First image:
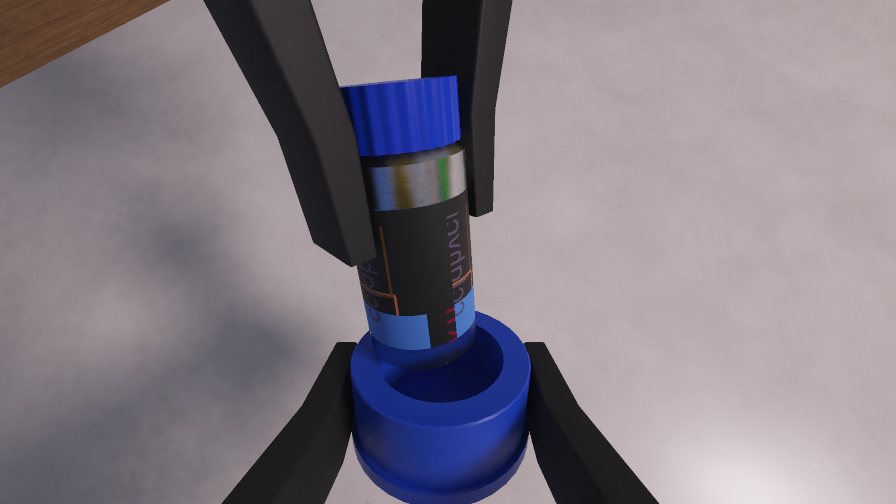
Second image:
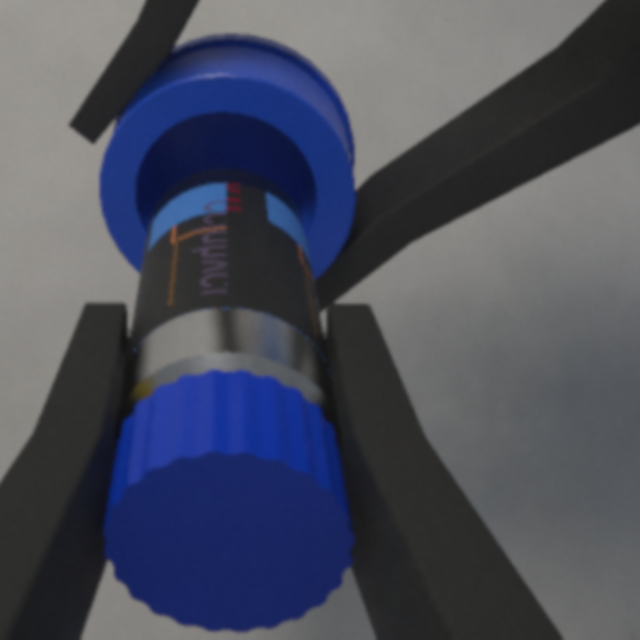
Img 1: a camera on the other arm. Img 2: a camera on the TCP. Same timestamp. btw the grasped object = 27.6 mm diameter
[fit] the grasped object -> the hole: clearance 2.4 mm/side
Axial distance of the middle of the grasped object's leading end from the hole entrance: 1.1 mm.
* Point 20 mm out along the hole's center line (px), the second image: [216, 253]
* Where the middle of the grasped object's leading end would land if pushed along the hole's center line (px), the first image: [425, 342]
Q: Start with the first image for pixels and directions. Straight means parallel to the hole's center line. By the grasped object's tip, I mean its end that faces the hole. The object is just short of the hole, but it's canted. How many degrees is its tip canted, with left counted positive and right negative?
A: -5°
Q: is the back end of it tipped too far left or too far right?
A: left
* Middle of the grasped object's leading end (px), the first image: [425, 339]
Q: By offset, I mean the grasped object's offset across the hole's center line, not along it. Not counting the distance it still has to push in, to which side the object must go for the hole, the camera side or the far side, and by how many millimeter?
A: To the camera side, 4.7 mm.
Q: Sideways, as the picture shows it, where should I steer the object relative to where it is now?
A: Further right
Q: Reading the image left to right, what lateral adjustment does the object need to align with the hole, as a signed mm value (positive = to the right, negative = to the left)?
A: +4.0 mm
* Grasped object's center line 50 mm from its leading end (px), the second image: [227, 446]
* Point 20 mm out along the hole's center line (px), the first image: [440, 286]
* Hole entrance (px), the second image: [224, 198]
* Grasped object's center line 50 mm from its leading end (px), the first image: [400, 151]
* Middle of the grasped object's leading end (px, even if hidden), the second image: [225, 232]
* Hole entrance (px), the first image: [440, 353]
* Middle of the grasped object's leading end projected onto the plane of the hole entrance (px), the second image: [226, 229]
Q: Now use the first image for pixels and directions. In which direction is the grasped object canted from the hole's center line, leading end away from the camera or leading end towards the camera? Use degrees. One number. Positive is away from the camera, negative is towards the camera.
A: 0
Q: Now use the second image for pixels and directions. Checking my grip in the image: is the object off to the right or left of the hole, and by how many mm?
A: Right, 1.1 mm
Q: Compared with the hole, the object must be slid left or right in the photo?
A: Left
